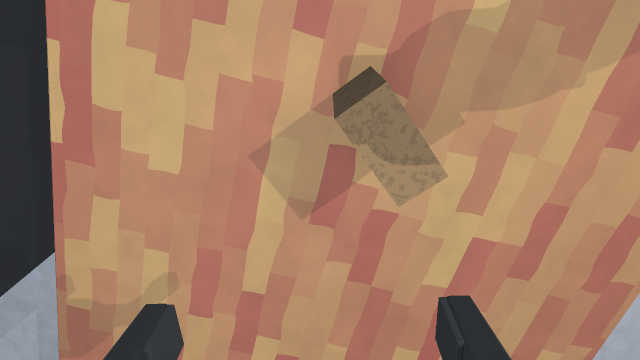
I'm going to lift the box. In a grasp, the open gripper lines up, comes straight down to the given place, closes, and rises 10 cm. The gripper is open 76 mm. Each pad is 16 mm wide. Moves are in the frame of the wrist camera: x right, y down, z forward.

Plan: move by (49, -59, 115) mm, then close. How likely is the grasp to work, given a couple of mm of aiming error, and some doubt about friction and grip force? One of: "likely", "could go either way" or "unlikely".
likely

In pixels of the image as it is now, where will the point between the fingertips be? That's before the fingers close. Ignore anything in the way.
(393, 151)
